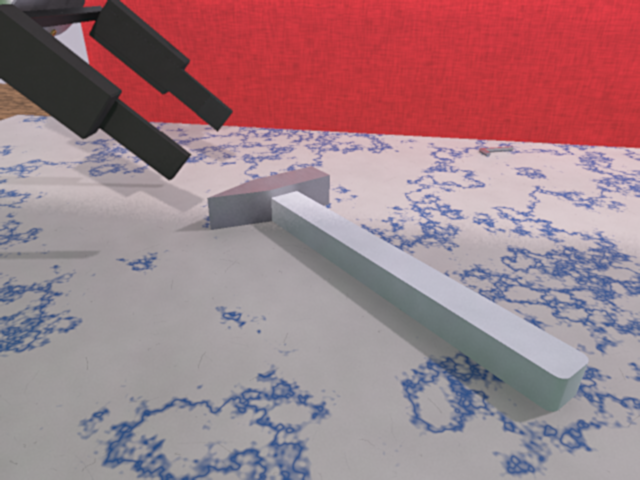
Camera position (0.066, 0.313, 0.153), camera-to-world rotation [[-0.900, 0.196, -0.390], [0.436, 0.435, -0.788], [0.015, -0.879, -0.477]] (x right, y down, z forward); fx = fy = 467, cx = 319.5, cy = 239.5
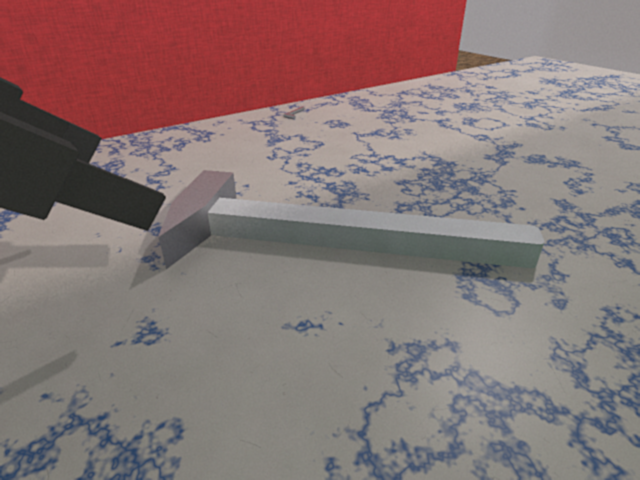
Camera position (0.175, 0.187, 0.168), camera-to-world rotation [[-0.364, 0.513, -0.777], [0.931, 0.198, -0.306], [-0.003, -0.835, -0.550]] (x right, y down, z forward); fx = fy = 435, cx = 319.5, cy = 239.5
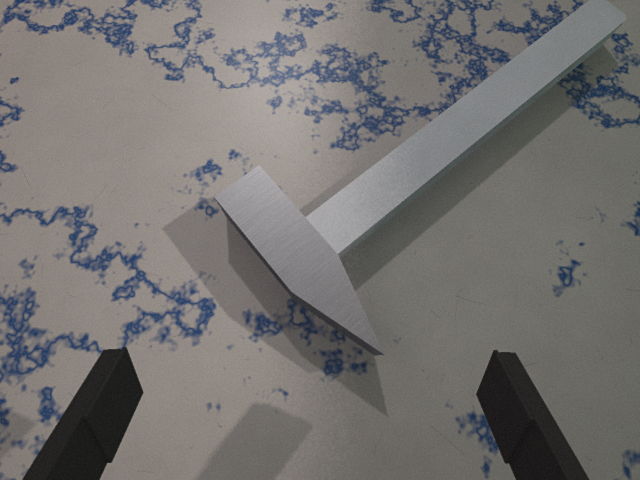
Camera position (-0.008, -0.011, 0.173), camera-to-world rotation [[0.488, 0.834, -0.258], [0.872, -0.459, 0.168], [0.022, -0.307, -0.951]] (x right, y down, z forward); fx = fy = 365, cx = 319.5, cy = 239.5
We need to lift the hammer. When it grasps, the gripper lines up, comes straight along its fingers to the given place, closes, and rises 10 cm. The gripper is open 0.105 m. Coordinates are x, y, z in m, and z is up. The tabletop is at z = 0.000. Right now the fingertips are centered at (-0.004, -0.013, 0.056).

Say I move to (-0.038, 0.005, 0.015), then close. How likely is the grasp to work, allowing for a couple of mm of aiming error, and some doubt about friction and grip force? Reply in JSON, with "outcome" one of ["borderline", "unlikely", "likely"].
{"outcome": "likely"}

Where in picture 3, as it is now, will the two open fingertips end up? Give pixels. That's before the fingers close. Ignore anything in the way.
(191, 275) and (429, 278)

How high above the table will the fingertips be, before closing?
0.015 m

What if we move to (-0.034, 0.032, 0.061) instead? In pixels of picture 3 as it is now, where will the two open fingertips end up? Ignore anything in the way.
(226, 215) and (544, 220)

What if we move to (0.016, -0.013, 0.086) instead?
(105, 468) and (607, 469)

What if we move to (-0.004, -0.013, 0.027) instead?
(171, 367) and (449, 369)

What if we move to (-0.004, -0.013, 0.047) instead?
(148, 369) and (471, 371)

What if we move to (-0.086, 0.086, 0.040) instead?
(300, 82) and (534, 87)
